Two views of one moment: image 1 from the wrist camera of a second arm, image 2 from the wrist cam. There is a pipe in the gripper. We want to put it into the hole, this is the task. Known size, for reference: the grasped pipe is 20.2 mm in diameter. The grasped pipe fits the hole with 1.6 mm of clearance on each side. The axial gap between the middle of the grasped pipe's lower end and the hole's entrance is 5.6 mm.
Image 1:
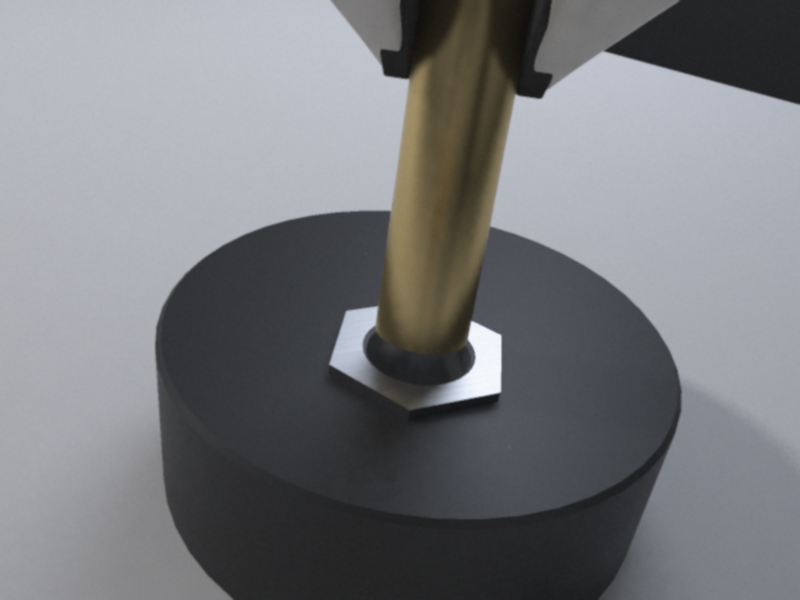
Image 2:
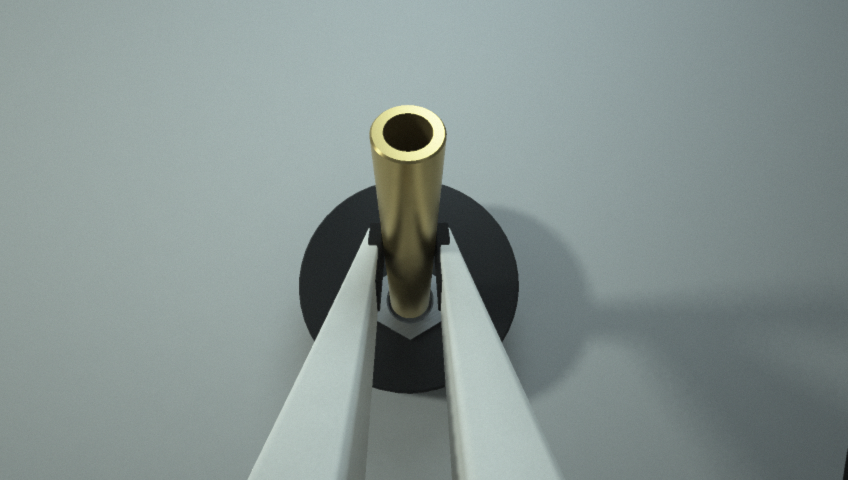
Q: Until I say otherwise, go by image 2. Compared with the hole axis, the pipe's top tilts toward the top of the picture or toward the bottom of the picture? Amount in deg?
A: Up, 7.8°
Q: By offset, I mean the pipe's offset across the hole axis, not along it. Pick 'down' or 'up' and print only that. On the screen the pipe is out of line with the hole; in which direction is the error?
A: down
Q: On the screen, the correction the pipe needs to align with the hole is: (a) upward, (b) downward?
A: (a) upward
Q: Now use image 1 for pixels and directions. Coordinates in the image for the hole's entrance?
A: (419, 349)
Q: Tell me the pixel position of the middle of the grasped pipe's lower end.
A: (421, 331)
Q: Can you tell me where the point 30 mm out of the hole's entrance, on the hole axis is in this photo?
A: (438, 228)
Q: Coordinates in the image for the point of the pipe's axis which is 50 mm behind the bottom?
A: (460, 97)
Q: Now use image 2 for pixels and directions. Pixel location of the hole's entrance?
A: (410, 299)
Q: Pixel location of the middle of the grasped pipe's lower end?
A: (409, 299)
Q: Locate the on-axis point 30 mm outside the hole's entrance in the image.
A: (409, 285)
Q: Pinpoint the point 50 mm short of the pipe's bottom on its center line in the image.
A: (409, 257)
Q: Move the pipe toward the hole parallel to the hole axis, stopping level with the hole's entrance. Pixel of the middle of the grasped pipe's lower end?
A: (410, 301)
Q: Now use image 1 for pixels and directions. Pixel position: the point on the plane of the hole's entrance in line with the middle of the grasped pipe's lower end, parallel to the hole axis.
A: (418, 351)
